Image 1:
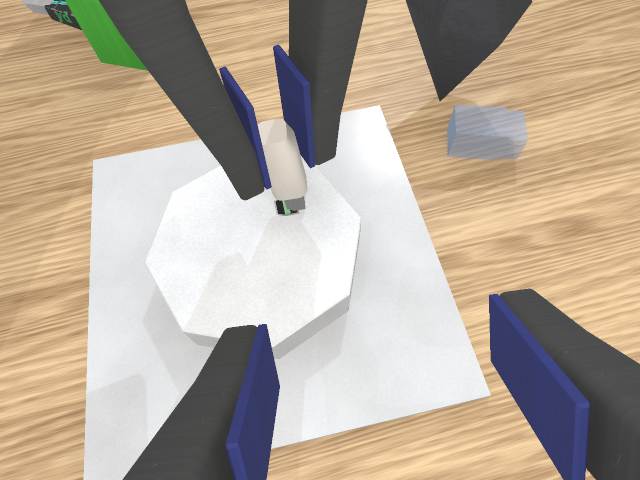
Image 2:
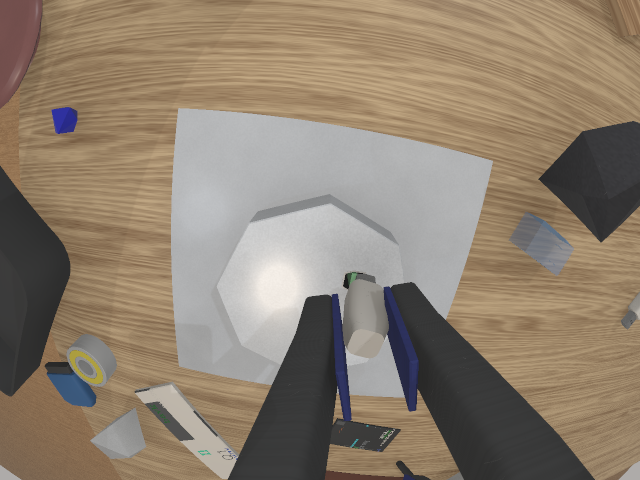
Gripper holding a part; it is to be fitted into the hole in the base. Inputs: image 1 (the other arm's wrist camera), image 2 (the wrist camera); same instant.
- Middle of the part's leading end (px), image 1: (295,202)
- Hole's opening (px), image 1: (286,205)
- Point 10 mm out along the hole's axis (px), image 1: (283,191)
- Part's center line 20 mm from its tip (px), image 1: (285,172)
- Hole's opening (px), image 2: (353,281)
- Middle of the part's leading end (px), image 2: (363,282)
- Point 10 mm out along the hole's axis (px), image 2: (355,293)
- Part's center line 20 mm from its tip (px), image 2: (364,306)
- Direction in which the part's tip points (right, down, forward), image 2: [0.10, -0.31, 0.95]
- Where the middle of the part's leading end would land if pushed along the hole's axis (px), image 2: (363,281)
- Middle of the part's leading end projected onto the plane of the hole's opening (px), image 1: (295,202)
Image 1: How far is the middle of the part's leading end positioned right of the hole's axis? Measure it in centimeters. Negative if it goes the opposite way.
0.4
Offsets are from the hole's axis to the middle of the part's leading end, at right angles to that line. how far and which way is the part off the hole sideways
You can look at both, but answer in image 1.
4 mm right
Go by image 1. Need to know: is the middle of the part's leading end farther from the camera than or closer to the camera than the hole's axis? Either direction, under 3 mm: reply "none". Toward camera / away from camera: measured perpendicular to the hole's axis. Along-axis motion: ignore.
none
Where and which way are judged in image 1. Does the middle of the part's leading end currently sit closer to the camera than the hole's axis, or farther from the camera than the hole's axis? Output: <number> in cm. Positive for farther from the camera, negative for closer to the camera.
0.1
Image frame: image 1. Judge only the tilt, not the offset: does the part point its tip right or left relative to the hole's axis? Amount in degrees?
5.7° right
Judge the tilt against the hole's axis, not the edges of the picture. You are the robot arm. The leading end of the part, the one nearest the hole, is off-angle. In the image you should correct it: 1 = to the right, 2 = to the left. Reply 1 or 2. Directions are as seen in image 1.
2
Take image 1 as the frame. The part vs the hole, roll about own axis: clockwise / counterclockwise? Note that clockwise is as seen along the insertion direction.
Clockwise
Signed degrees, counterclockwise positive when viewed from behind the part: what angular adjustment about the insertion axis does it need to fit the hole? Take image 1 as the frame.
+6.6
